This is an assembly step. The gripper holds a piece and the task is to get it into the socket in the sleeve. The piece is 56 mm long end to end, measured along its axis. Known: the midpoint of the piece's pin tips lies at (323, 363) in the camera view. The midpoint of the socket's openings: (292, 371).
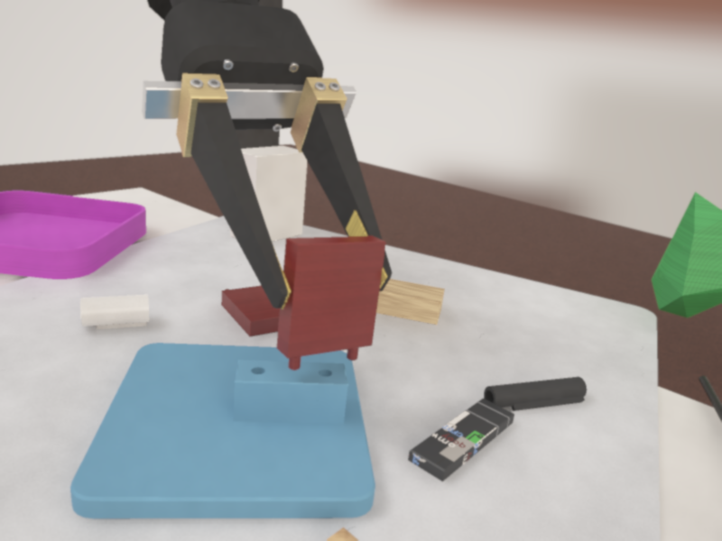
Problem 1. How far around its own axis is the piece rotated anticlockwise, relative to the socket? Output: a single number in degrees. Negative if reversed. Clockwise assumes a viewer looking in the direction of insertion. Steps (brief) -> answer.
Across its lower end, its midline runs from (288, 369) to (356, 358)
Matched to the socket, that would run from (284, 361) to (362, 365)
So it's rolled about 26° anticlockwise
=> 26
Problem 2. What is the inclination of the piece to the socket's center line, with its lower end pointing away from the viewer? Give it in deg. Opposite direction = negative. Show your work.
Lower end at (323, 363)
50 mm back along its center line: (335, 254)
If it were straight, that would be at (333, 257)
The difference has a component of 3.3 px away from the viewer
At about 0.8 px/mm, that's 3.3 / 0.8 = 4.1 mm
Its upper end leans asin(4.1 / 50) = 5° that way, so its lower end points toward the viewer
=> -5
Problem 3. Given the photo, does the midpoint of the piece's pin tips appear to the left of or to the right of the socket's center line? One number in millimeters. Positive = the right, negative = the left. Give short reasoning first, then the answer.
Lower end at (323, 363), socket at (292, 371)
Gap along the axis ≈ 4.5 mm
Pushed straight in, it lands at (323, 372)
Its miss has a component of 30.9 px to the right
Scale that way ≈ 2.27 px/mm
Offset = 30.9 / 2.27 = 13.6 mm
=> 13.6
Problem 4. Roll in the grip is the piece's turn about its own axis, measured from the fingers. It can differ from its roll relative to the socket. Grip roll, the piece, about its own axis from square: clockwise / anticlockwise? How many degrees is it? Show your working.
Across its lower end, its midline runs from (288, 369) to (356, 358)
Square in the fingers, that would run from (287, 367) to (357, 359)
So it's rolled about 4° anticlockwise
=> 4° anticlockwise
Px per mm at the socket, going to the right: 2.3
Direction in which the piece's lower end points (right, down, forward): [-0.12, 0.96, 0.27]
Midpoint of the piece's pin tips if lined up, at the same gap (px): (292, 362)
